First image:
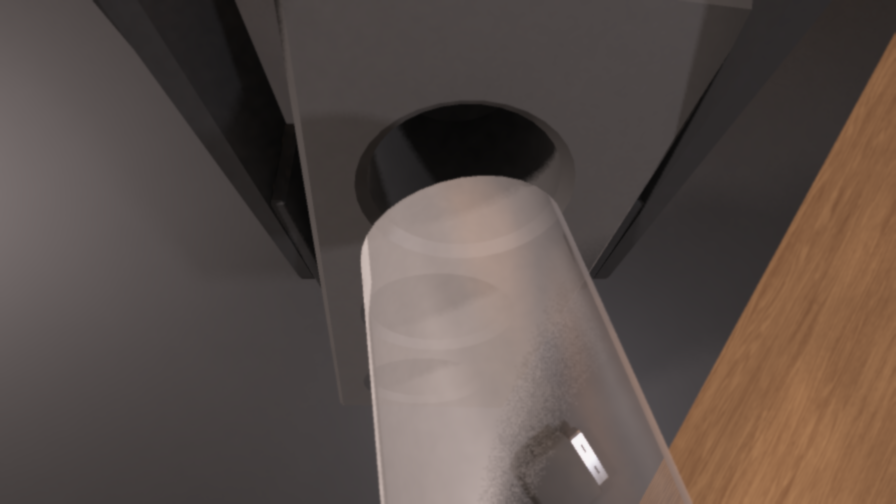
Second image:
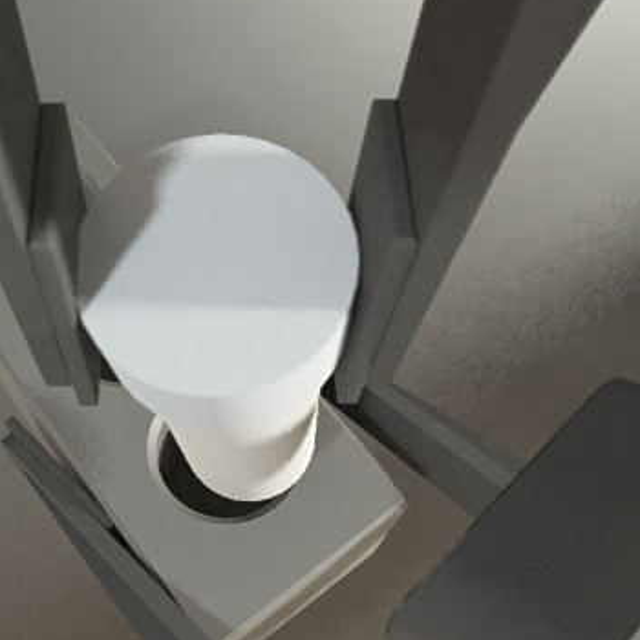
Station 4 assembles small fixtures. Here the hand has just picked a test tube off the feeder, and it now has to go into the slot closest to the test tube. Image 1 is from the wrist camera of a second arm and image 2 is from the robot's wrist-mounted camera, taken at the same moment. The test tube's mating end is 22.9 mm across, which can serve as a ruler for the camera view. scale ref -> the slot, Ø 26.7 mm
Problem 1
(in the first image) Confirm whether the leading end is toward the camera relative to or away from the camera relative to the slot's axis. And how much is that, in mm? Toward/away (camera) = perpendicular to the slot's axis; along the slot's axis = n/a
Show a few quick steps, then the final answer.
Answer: The first image: leading end at (462, 246), slot at (464, 193)
The second image: leading end at (248, 437), slot at (225, 447)
Let g be the gap along the axis, d the offset away from the first image's camera, and s the offset to the right in the first image
s ≈ -0.6 mm
In the first image it looks 5.9 mm out along the axis: 0.72 g + 0.69 d = 5.9
In the second image it looks 4.1 mm across the axis (right is positive): -0.78 d - 0.63 s = 4.1
Solving: g = 12.8 mm, d = -4.8 mm
Answer: Toward, 4.8 mm
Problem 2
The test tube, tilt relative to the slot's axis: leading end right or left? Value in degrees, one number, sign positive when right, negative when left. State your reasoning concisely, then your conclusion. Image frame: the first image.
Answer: Leading end at (462, 246)
20 mm back along its center line: (507, 420)
If it were straight, that would be at (472, 426)
The difference has a component of 35.6 px right
At about 11.42 px/mm, that's 35.6 / 11.42 = 3.1 mm
Its rear end leans asin(3.1 / 20) = 9° that way, so its leading end points left
Answer: -9
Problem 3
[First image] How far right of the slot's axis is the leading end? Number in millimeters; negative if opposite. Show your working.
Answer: Leading end at (462, 246), slot at (464, 193)
Gap along the axis ≈ 12.8 mm
Pushed straight in, it lands at (458, 168)
Its miss has a component of 4.8 px left
Scale that way ≈ 7.51 px/mm
Offset = 4.8 / 7.51 = 0.6 mm
Answer: -0.6
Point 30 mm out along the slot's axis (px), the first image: (478, 412)
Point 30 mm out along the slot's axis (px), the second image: (228, 382)
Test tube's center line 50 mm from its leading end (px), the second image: (229, 342)
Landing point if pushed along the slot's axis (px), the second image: (245, 460)
